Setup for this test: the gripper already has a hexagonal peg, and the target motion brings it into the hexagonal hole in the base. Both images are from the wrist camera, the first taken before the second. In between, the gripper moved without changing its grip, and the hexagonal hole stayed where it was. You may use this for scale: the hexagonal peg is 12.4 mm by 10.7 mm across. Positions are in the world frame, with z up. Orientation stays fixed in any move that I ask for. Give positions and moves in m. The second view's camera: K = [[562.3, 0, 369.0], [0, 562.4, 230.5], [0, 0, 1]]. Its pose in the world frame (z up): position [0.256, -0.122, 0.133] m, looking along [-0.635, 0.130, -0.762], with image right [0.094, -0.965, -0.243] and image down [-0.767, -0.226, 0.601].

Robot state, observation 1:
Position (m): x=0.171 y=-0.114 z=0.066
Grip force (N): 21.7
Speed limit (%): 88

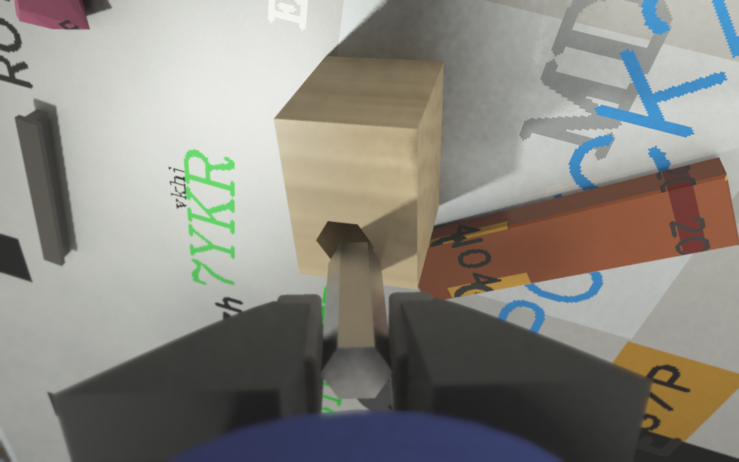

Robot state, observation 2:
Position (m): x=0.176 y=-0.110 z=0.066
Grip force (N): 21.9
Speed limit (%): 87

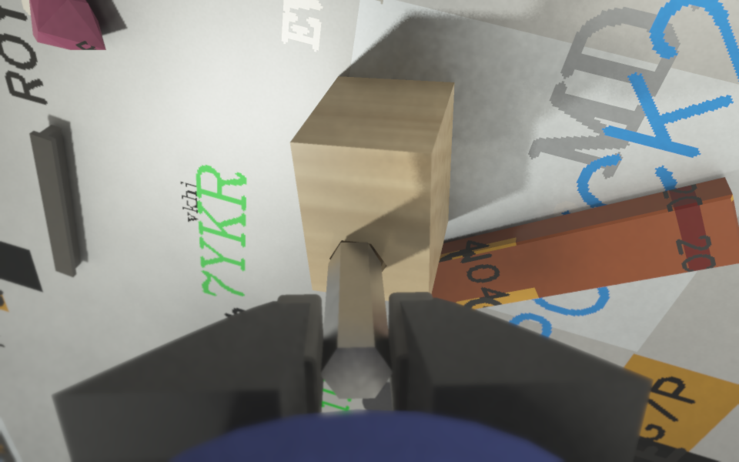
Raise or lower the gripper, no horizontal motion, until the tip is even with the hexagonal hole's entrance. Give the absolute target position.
x=0.176 y=-0.110 z=0.064
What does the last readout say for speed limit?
87%
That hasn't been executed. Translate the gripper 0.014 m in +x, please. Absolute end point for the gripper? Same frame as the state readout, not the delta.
x=0.190 y=-0.110 z=0.066
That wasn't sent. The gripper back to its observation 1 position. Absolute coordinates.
x=0.171 y=-0.114 z=0.066
